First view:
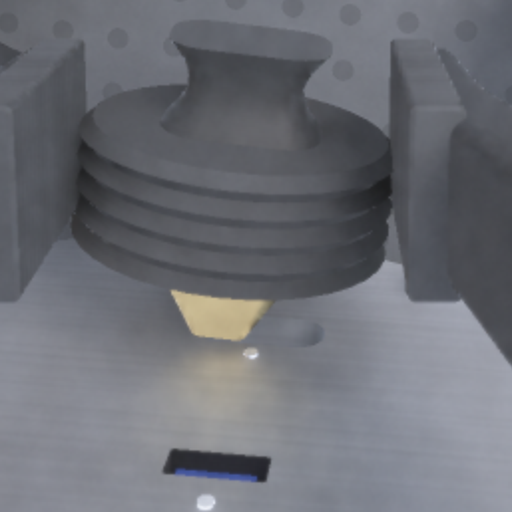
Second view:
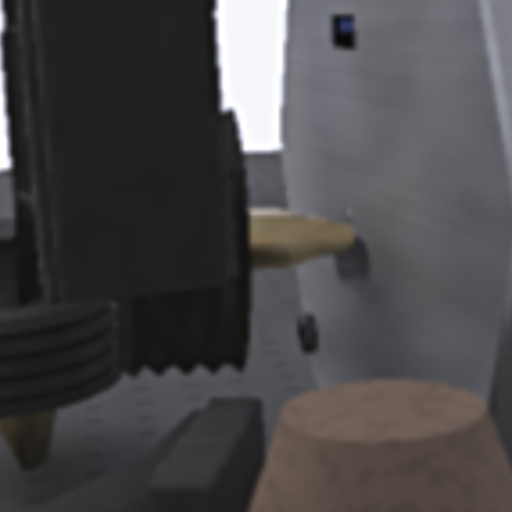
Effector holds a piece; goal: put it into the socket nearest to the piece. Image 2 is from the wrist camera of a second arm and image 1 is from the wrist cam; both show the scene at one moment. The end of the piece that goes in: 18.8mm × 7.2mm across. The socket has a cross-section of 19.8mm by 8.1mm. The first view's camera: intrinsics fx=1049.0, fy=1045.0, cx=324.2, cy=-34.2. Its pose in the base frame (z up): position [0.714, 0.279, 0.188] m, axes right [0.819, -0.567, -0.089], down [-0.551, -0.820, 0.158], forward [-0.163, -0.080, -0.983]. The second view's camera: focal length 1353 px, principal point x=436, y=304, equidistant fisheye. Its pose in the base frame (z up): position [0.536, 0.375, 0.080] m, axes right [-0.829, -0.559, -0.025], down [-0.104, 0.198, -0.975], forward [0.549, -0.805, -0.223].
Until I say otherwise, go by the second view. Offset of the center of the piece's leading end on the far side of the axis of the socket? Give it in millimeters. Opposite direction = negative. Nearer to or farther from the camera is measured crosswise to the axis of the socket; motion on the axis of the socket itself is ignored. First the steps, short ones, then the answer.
The second view: tip at x=348, y=235, socket at x=351, y=261
The first view: tip at x=218, y=332, socket at x=258, y=329
Let g be the gap along the axis, d the offset away from the second view's camera, and s the offset downward in the second view
s ≈ -3.5 mm
In the second view it looks 0.1 mm out along the axis: 0.97 g + 0.26 d = 0.1
In the first view it looks -5.7 mm across the axis (right is positive): 1.0 d - 0.05 s = -5.7
Solving: g = 1.7 mm, d = -5.9 mm
Final answer: -5.9

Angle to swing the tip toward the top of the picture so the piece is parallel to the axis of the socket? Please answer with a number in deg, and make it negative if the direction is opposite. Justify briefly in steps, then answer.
Tip at x=348, y=235
30 mm back along its center line: x=126, y=243
If it were straight, that would be at x=128, y=255
The difference has a component of 12.0 px toward the top of the picture
At about 7.6 px/mm, that's 12.0 / 7.6 = 1.6 mm
Its rear end leans asin(1.6 / 30) = 3° that way, so its tip points toward the bottom of the picture
Final answer: +3

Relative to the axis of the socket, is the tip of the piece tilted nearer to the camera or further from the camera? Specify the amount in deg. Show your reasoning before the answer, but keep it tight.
If it were straight, the piece would be seen about 75° from end-on
It's seen about 80° from end-on
Its rear end leans 80 - 75 = 5° further from the camera, so its tip points nearer to the camera
Final answer: nearer, 5 degrees
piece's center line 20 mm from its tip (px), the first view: x=233, y=204
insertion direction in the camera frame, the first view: [-0.04, 0.99, 0.16]
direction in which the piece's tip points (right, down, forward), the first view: [-0.12, 0.97, 0.20]
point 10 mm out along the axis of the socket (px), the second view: x=281, y=267
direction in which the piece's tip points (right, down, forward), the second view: [0.97, -0.04, 0.24]
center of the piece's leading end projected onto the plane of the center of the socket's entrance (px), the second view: x=360, y=234
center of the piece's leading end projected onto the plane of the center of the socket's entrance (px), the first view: x=218, y=343

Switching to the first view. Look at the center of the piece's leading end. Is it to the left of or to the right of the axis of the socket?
left

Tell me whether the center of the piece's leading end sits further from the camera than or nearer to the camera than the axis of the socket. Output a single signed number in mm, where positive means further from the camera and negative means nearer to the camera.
-3.7

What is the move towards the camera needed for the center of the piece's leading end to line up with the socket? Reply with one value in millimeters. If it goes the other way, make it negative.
-3.7
